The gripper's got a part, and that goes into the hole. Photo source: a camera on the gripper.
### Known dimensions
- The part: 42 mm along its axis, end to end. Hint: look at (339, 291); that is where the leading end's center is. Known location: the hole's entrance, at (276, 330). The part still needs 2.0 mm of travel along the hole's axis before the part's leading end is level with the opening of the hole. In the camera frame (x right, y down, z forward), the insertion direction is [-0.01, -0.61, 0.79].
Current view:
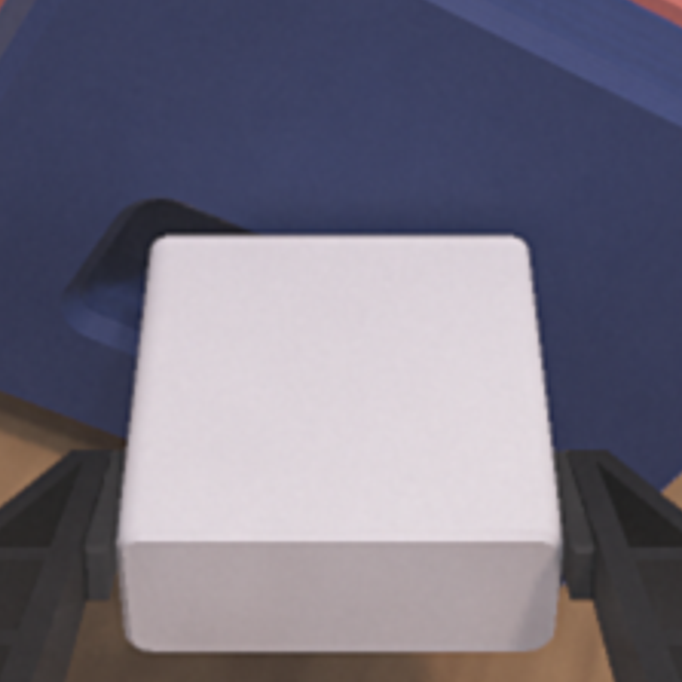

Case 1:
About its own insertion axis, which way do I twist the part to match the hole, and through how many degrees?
Clockwise, through 31 degrees.

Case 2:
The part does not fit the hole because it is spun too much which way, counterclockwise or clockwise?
counterclockwise

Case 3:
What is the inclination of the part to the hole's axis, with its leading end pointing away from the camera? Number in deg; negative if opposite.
1
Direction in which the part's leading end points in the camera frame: [0.00, -0.60, 0.80]
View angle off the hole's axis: 45°
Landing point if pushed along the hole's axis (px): (339, 279)
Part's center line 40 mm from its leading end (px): (339, 584)

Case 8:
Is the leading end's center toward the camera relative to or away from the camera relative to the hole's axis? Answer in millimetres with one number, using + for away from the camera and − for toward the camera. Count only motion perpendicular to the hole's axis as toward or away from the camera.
-8.2

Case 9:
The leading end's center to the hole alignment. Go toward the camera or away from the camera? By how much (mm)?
Away, 8.2 mm
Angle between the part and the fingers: 26°
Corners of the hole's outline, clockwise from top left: (147, 201), (481, 346), (390, 445), (67, 315)

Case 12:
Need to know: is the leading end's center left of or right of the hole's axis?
Right

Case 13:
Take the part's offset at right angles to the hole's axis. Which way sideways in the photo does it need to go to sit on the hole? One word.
left
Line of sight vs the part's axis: 43°
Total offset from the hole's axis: 10.9 mm
